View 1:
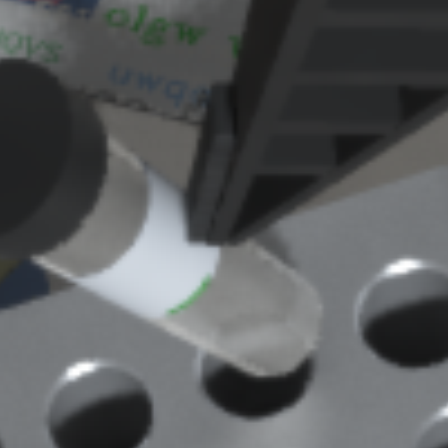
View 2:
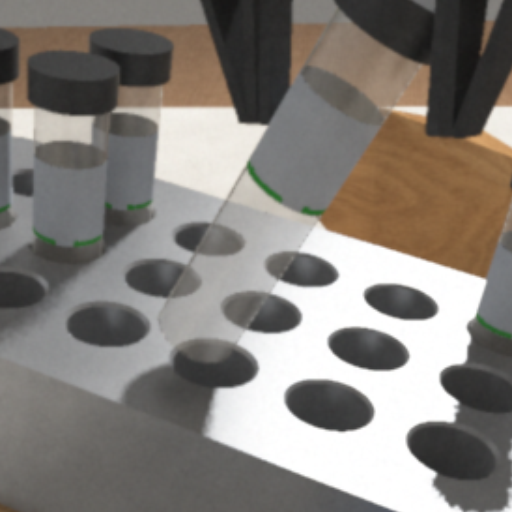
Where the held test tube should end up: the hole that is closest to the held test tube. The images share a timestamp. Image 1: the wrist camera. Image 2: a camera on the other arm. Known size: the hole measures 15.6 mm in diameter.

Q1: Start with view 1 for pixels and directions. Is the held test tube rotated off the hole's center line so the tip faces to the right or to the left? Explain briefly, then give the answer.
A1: Tip at (274, 325)
50 mm back along its center line: (90, 210)
If it were straight, that would be at (233, 103)
The difference has a component of 162.1 px to the left
At about 9.59 px/mm, that's 162.1 / 9.59 = 16.9 mm
Its tail end leans asin(16.9 / 50) = 20° that way, so its tip points to the right
=> Right

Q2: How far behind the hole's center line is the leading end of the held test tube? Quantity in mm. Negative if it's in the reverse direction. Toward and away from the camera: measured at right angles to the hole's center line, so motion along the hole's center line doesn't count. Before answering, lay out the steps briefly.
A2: View 1: tip at (274, 325), hole at (254, 365)
View 2: tip at (192, 337), hole at (214, 362)
Let g be the gap along the axis, d the offset away from view 1's camera, and s the offset to the right in view 1
s ≈ 3.8 mm
In view 1 it looks 4.7 mm out along the axis: 0.44 g + 0.9 d - 0.02 s = 4.7
In view 2 it looks 3.9 mm out along the axis: 0.85 g - 0.48 d + 0.24 s = 3.9
Solving: g = 5.1 mm, d = 2.8 mm
=> 2.8

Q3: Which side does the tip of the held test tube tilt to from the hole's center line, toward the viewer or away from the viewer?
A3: Away
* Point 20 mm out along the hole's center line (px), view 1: (239, 298)
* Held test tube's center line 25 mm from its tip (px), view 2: (259, 229)
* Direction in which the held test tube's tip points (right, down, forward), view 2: [-0.47, 0.65, 0.60]
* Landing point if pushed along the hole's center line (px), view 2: (189, 361)
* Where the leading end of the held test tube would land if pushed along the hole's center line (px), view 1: (277, 342)

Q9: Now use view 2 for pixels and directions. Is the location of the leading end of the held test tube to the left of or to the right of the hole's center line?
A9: Left

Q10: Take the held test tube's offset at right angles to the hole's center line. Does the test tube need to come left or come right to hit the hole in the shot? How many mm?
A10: Right, 4.7 mm
